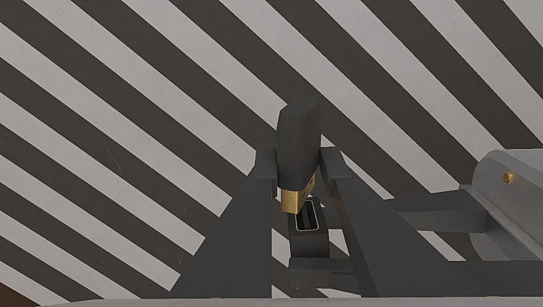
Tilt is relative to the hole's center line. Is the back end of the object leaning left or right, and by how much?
Right, 5.3°

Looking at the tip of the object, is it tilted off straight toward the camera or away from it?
Away

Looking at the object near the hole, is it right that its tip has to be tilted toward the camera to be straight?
Yes

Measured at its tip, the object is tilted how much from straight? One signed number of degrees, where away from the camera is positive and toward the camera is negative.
+7.0°

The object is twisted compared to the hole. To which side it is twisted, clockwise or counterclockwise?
Clockwise

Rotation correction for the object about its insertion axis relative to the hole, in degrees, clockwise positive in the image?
-22.1

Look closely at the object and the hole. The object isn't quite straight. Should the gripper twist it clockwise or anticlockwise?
anticlockwise

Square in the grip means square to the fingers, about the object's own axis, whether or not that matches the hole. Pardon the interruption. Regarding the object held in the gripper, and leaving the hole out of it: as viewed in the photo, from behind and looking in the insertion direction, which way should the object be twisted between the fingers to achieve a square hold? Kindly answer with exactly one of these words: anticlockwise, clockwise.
anticlockwise

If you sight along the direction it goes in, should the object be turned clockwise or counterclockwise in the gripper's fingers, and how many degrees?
Counterclockwise, 22.1 degrees

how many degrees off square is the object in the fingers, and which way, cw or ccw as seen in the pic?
22.1° cw

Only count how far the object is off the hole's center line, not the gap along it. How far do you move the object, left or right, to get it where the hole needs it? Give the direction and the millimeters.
2.1 mm right

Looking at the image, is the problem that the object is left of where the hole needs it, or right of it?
It's left of it.
